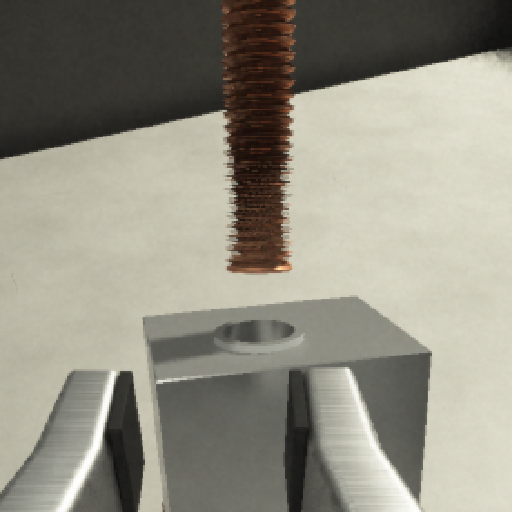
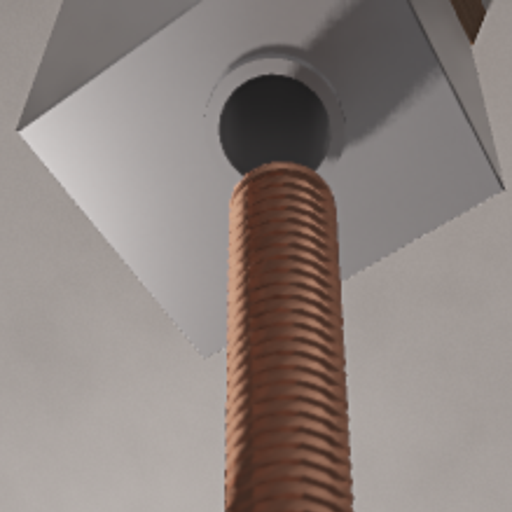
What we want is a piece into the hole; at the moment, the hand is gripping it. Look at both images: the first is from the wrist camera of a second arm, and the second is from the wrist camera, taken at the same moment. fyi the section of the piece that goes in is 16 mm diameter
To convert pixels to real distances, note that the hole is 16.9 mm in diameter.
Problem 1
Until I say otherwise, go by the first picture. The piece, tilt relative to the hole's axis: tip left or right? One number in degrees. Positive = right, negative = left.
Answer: -2
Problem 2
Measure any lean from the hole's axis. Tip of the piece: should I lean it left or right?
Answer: Right.
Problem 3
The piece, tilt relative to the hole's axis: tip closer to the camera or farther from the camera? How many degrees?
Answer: closer, 8°
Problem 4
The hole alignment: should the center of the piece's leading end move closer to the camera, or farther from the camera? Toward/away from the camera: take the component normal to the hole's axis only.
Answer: closer
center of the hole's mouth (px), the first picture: [258, 330]
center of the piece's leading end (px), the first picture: [259, 270]
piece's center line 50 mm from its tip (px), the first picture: [258, 27]
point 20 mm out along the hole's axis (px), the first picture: [255, 243]
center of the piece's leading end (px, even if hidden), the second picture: [283, 208]
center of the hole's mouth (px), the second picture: [274, 133]
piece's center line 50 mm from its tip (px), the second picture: [288, 463]
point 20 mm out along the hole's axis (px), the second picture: [272, 198]
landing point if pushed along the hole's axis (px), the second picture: [284, 167]
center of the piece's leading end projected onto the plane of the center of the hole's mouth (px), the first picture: [261, 323]
